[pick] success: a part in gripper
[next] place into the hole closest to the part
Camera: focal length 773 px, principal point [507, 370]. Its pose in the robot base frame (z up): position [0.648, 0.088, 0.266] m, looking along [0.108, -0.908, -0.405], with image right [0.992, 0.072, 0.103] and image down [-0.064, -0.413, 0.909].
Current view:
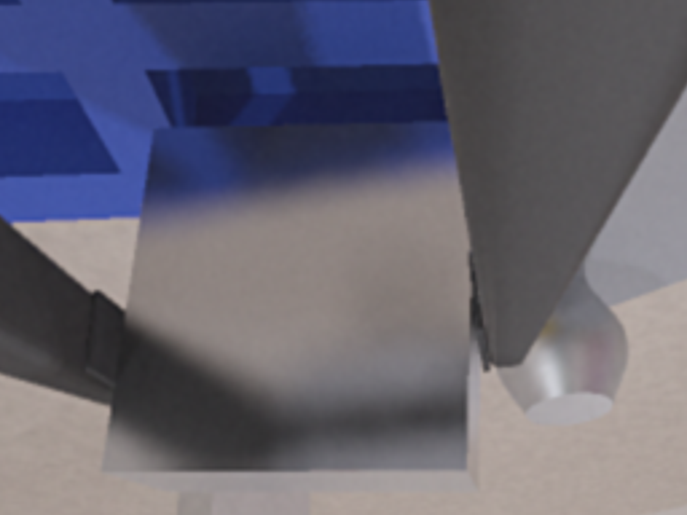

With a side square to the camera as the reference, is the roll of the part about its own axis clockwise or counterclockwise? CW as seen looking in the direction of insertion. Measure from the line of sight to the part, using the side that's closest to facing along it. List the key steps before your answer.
Across its leading end, its midline runs from [182, 163] to [478, 158]
Square to the camera, that would run from [169, 139] to [475, 181]
So it's rolled about 17° counterclockwise
Answer: counterclockwise
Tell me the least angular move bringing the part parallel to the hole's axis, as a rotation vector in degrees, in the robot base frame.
[-8, 5, 0]
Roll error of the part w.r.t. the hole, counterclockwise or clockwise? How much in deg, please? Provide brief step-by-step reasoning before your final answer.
Across its leading end, its midline runs from [182, 163] to [478, 158]
Matched to the hole, that would run from [175, 154] to [478, 167]
So it's rolled about 7° counterclockwise
Answer: counterclockwise, 7°
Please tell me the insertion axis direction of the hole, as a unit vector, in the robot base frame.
[0.00, 0.00, -1.00]
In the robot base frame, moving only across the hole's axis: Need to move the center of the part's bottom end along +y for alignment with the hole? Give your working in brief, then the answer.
Move right ≈ 0.2 mm, along [0.99, -0.13, 0.00]
Move to the far side ≈ 1.6 mm, along [-0.13, -0.99, 0.00]
y: 0.2 × -0.13 + 1.6 × -0.99 = -1.6 mm
Answer: no
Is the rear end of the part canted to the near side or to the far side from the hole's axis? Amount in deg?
far side, 8°
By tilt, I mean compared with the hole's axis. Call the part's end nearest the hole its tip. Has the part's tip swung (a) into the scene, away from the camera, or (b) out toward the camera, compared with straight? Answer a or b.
b
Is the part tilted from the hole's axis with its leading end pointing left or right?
right
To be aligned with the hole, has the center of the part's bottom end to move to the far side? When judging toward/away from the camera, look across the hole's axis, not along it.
yes
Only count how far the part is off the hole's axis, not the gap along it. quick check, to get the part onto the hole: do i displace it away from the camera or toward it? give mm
away from the camera, 1.6 mm
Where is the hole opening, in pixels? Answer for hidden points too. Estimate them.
[329, 120]
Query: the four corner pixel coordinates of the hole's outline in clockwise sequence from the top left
[144, 69], [486, 62], [480, 160], [191, 171]
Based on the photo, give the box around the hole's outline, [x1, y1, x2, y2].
[144, 62, 486, 171]
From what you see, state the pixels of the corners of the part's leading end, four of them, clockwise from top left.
[153, 128], [473, 121], [482, 189], [207, 194]
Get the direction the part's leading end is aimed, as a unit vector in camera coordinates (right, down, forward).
[0.00, -0.96, 0.29]
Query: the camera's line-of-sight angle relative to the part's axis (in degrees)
59°
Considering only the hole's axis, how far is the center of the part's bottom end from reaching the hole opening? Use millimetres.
10.9 mm
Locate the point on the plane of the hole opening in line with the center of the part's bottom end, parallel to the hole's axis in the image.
[328, 113]
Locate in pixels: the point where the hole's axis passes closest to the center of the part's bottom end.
[330, 167]
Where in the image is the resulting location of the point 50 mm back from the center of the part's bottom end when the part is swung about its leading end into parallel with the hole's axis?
[332, 423]
